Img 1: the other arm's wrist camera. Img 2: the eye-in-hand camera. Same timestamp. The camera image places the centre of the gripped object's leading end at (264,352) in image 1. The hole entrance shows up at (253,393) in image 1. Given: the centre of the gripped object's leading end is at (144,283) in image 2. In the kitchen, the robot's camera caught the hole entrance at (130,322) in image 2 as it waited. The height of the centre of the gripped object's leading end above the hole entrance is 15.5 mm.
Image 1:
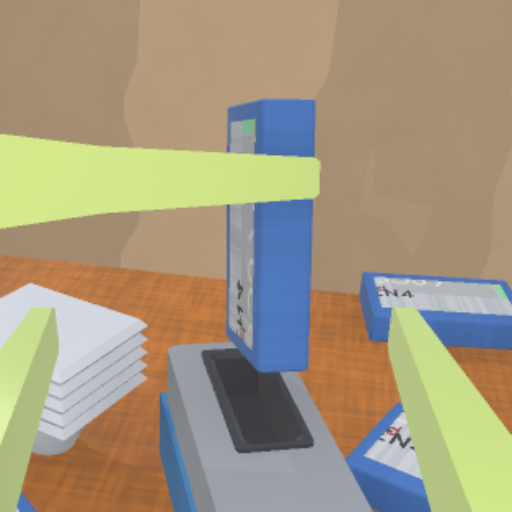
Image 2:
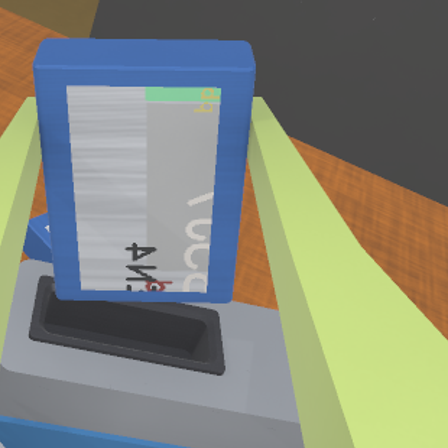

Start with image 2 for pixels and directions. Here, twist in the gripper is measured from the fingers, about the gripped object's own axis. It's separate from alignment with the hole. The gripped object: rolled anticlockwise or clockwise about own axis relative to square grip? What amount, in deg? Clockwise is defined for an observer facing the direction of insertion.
2 deg clockwise
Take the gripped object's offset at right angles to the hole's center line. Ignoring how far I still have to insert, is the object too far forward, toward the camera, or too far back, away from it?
It's too far back.
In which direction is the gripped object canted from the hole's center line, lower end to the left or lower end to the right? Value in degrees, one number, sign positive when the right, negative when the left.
16
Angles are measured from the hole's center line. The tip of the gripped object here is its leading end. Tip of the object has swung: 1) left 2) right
2
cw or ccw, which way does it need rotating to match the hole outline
ccw
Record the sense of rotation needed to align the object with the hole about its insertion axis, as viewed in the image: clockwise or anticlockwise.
anticlockwise
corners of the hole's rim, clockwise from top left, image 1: (213,355), (258,352), (299,436), (247,441)
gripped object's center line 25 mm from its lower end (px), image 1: (265,275)
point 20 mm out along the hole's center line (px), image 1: (257,340)
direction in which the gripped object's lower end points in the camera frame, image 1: [0.00, 0.97, 0.23]
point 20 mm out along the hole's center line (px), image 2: (148,278)
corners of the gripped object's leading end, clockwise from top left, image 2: (63,264), (226,267), (230,303), (57,299)
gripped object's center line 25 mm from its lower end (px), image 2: (144,219)
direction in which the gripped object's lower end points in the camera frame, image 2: [0.00, 0.84, 0.54]
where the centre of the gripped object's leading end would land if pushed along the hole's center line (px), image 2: (130,316)
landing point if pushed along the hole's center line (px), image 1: (260,392)
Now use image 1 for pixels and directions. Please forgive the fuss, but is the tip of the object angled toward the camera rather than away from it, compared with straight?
Yes
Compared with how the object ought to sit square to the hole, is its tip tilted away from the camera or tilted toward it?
Toward it
